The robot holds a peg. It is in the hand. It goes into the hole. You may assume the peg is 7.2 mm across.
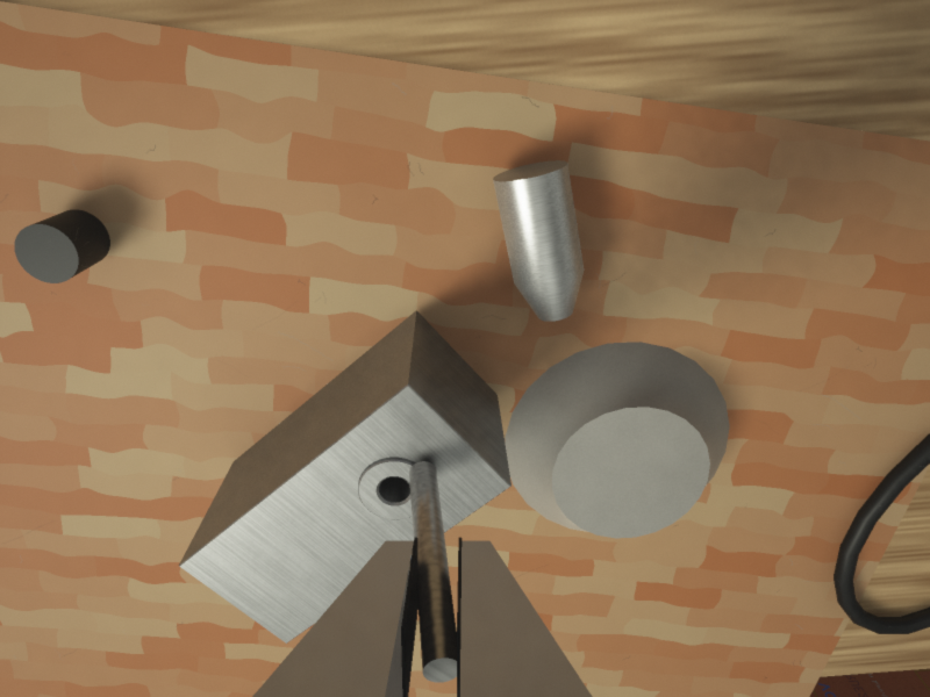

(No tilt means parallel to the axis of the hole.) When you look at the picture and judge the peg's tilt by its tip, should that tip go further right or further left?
The tip should go further right.
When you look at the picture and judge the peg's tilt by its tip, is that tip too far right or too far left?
The tip is too far left.
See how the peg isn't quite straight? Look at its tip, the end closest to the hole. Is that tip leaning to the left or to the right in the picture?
Left
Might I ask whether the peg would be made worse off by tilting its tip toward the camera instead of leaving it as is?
Yes
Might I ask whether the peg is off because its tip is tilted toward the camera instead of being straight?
Yes
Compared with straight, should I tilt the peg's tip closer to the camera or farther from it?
Farther from the camera.
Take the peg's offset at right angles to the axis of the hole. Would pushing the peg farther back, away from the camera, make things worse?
No
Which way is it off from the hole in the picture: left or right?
Right
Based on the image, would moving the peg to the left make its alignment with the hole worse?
No
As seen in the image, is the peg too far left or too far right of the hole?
Too far right
